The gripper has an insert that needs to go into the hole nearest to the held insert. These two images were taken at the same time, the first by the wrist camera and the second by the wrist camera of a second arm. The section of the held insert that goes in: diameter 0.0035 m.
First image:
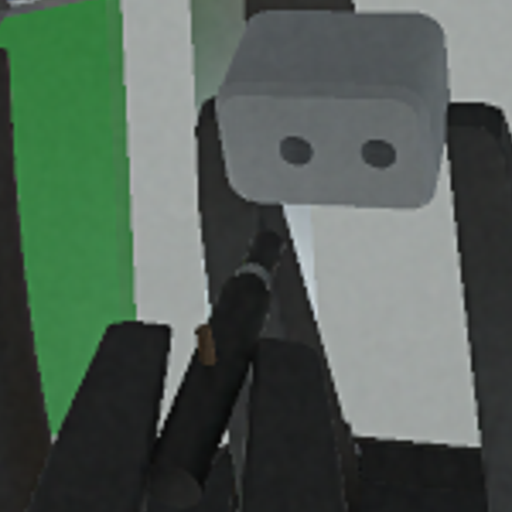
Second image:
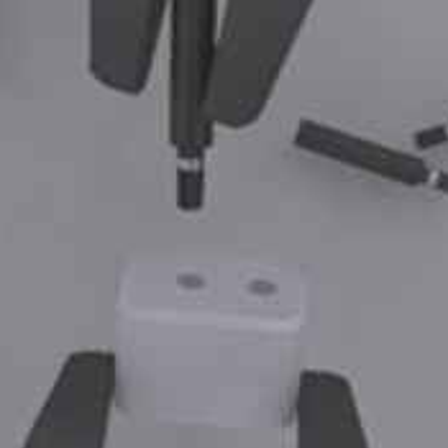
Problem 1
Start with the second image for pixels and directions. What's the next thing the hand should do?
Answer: Swing the insert's back end 2 deg to the right, pivoting on its tip. Shift the insert 0.8 mm to the right and 2.7 mm further from the camera. Then slide it straight in.
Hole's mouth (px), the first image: (295, 150)
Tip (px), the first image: (268, 241)
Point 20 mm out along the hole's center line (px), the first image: (256, 271)
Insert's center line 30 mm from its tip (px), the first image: (182, 458)
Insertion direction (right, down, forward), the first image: [0.25, -0.51, 0.82]
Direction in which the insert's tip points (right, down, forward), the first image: [0.29, -0.50, 0.82]
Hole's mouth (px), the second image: (191, 281)
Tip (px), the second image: (189, 205)
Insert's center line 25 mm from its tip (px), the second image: (193, 13)
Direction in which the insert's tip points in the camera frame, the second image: [-0.02, 0.94, 0.34]
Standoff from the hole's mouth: 12.4 mm
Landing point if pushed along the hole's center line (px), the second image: (184, 291)
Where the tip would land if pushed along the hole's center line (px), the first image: (292, 169)
